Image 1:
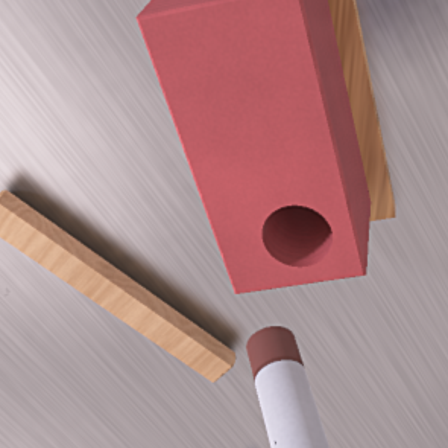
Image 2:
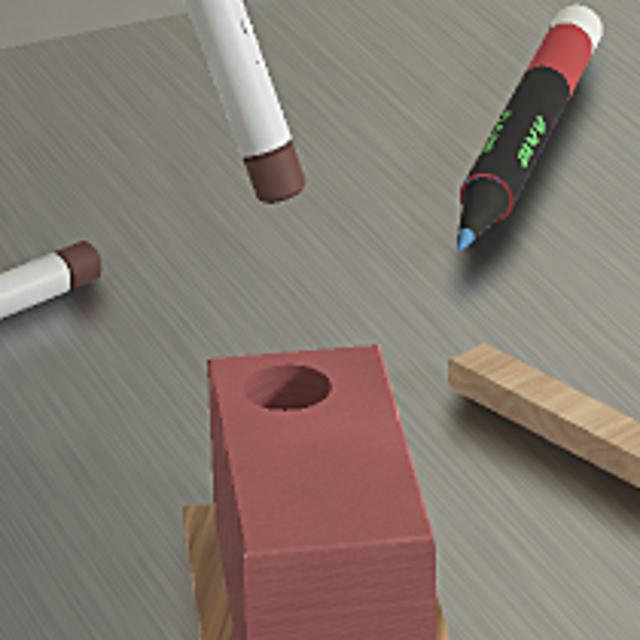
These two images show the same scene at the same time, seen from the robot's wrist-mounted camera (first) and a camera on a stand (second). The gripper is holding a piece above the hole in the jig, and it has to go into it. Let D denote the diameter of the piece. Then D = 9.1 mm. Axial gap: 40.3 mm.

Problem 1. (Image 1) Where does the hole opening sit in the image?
(297, 237)

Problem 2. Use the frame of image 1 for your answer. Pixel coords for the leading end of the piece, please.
(269, 339)

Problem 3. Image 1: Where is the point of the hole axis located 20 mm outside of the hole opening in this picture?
(287, 287)

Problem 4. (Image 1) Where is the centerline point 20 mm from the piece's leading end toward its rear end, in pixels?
(293, 425)

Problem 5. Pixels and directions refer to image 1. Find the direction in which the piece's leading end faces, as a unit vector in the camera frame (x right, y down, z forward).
[-0.28, -0.71, 0.65]

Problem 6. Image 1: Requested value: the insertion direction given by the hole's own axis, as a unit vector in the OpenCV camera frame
[0.04, -0.61, 0.79]

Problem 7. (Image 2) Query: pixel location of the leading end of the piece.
(283, 195)

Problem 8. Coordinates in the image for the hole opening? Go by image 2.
(287, 387)

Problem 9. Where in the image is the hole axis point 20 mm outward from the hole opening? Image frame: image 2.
(283, 291)

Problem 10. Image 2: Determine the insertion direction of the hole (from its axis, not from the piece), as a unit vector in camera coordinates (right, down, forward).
[0.01, 0.87, 0.50]

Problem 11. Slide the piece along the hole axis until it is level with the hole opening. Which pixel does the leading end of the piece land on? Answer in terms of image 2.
(290, 394)

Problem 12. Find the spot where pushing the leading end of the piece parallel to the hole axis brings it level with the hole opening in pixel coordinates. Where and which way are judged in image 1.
(293, 228)

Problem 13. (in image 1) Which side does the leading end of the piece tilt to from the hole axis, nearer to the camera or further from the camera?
Nearer

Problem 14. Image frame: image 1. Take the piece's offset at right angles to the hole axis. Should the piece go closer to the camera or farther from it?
Farther

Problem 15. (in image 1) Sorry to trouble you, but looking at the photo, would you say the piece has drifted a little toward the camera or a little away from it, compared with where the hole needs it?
toward

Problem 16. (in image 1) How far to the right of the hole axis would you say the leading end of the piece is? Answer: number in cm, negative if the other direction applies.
-0.1

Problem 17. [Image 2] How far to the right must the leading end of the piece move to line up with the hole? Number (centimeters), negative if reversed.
-0.1

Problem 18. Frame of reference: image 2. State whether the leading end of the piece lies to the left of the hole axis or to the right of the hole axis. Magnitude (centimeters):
Right, 0.1 cm

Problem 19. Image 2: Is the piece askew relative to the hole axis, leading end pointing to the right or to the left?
Right

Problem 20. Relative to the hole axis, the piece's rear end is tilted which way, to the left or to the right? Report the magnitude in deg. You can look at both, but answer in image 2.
Left, 17°
